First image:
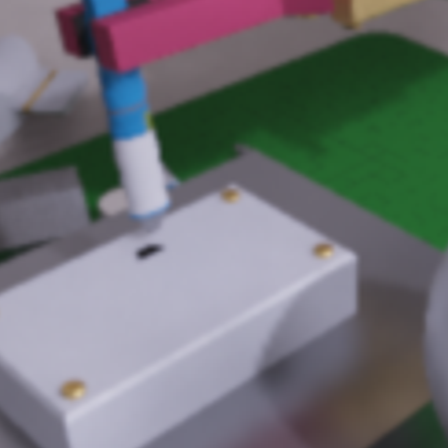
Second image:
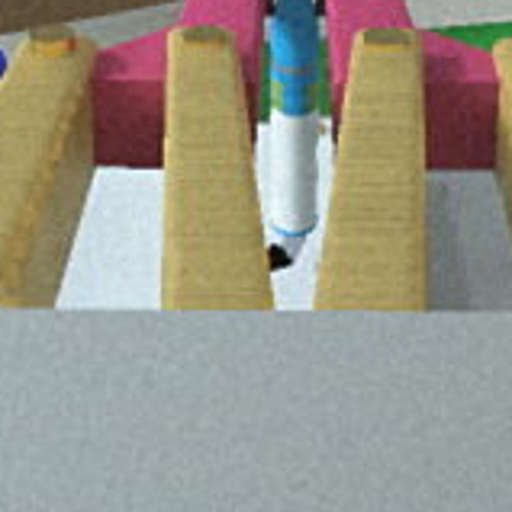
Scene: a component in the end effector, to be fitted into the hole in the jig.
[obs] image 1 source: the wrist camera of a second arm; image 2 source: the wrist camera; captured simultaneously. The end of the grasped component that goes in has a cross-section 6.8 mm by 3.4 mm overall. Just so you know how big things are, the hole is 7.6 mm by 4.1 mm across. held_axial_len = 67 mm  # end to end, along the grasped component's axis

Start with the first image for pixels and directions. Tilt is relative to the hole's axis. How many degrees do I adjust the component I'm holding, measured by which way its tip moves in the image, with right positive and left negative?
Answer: -3°
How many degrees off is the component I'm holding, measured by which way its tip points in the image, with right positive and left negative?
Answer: 3°
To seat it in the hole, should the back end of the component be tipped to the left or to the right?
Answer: right
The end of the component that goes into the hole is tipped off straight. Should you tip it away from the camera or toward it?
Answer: away
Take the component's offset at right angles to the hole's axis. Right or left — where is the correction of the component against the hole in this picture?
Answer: Left
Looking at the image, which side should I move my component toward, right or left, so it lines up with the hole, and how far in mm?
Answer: Left, 1.9 mm
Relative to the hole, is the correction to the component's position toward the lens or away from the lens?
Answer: Toward the lens
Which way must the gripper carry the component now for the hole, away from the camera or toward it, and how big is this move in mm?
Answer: Toward the camera, 3.9 mm.
